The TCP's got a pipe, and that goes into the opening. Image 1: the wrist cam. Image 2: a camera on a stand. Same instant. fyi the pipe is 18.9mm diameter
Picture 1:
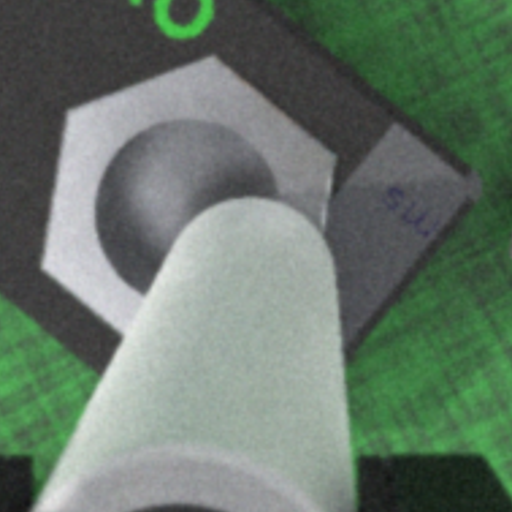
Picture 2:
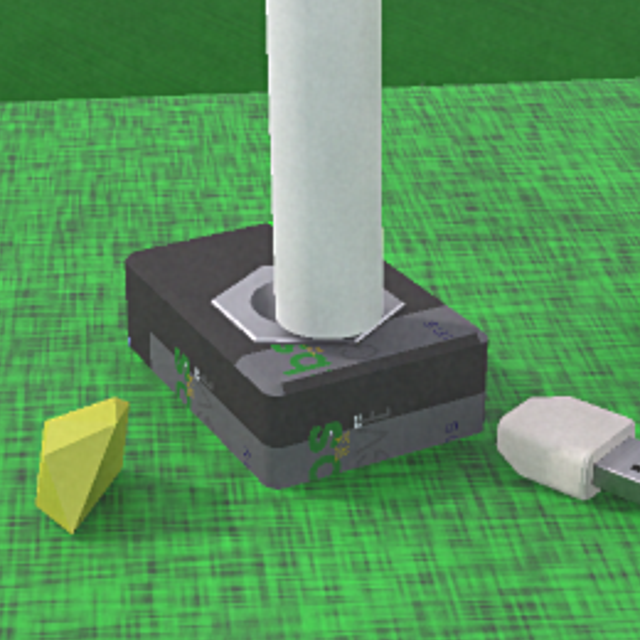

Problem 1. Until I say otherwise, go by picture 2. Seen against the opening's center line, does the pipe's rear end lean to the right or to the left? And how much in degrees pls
1° left

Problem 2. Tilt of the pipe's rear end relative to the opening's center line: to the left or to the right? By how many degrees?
1° left

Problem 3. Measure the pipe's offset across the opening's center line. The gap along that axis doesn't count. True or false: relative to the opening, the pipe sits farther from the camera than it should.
False

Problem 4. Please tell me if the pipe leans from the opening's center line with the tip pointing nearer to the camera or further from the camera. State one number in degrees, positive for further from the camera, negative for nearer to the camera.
1

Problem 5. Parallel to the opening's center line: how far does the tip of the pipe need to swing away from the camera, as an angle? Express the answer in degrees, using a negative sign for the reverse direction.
-1

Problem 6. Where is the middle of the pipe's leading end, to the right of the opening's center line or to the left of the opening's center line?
right

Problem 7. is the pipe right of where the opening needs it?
yes
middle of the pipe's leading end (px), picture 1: (250, 283)
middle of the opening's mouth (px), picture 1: (187, 212)
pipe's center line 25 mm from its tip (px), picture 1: (240, 330)
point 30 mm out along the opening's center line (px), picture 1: (169, 249)
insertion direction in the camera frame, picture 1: [0.00, 0.02, 1.00]
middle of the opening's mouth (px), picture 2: (307, 300)
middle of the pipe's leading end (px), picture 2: (328, 313)
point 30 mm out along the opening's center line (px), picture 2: (307, 148)
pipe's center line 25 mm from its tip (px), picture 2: (326, 184)
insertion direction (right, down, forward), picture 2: [0.03, 0.92, 0.40]
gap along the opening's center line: 0.0023 m
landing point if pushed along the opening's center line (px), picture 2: (328, 325)
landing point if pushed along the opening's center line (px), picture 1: (250, 280)
